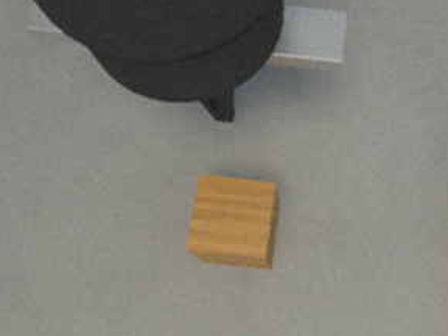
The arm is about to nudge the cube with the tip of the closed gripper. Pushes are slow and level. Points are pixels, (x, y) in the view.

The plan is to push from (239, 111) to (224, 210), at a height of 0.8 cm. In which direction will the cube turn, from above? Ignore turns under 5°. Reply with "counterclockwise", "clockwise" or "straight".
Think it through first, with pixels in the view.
In the view, it goes mostly down.
The center of mass is at (237, 225). Projected to the push's height, it's at (239, 229).
The push's line passes left of the center of mass.
Pushing down, left of the center of mass, turns it counterclockwise.
Answer: counterclockwise
